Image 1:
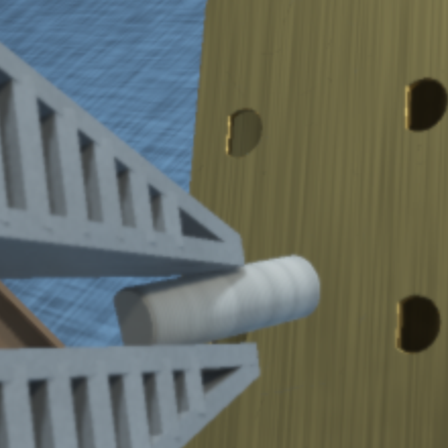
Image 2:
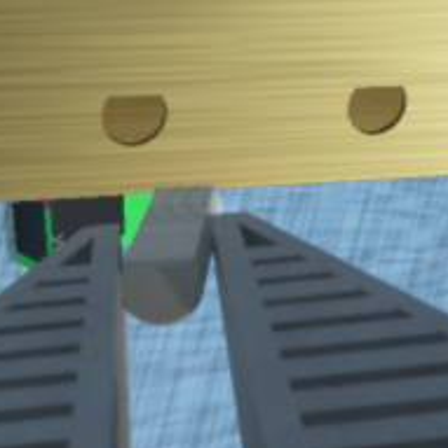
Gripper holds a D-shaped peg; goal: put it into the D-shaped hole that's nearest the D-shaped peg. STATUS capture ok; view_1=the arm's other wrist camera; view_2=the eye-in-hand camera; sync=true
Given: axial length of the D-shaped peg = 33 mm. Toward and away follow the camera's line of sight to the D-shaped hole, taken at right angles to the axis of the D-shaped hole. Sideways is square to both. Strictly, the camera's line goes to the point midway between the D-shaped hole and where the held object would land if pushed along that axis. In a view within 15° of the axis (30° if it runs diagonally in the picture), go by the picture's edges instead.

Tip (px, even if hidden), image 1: (297, 286)
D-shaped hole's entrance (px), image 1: (413, 324)
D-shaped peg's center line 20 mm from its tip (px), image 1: (204, 307)
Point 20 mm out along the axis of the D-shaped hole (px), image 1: (360, 304)
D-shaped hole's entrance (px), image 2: (134, 115)
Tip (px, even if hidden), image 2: (187, 205)
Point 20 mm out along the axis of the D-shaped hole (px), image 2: (160, 161)
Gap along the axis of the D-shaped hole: 38 mm
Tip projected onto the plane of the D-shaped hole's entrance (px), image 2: (131, 109)
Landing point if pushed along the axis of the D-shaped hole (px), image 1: (408, 326)
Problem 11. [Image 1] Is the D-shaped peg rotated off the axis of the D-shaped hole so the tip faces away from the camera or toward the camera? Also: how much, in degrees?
Toward, 2°
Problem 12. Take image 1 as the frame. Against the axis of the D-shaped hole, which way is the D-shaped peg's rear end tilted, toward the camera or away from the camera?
Away
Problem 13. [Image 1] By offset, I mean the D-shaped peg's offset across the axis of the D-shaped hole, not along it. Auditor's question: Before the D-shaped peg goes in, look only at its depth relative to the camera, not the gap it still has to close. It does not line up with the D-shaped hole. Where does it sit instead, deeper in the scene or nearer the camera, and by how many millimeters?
Deeper in the scene, 1 mm
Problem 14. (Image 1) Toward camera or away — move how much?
1 mm toward the camera.
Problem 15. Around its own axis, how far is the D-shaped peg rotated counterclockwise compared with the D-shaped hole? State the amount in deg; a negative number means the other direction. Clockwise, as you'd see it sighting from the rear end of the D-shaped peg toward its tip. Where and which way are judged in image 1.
+7
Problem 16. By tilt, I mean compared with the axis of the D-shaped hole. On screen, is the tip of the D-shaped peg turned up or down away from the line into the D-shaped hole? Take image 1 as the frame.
up
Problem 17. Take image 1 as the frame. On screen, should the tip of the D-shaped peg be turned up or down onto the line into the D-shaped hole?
down
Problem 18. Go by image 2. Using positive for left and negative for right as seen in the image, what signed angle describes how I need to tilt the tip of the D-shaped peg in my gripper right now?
12°
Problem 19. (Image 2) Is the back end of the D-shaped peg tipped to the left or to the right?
left
